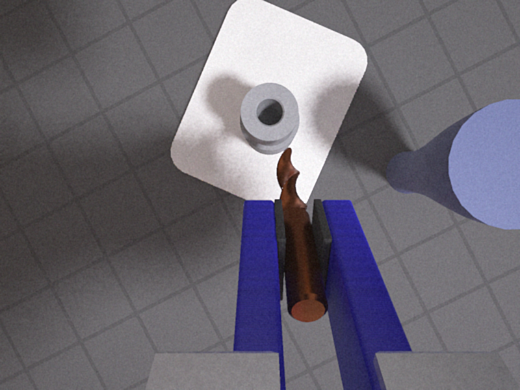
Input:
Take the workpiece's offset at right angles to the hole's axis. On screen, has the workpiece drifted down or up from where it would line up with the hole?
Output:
Down
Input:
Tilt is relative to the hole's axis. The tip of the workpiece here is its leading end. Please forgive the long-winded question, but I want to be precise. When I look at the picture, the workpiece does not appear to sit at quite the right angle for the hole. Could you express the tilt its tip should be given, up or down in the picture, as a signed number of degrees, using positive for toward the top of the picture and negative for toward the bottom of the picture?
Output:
-29.2°
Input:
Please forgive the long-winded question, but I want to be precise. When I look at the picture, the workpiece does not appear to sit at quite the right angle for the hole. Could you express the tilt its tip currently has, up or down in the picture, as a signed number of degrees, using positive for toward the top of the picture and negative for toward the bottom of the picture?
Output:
+29.2°
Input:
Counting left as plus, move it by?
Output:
6.1 mm
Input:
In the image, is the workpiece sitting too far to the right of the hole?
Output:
Yes
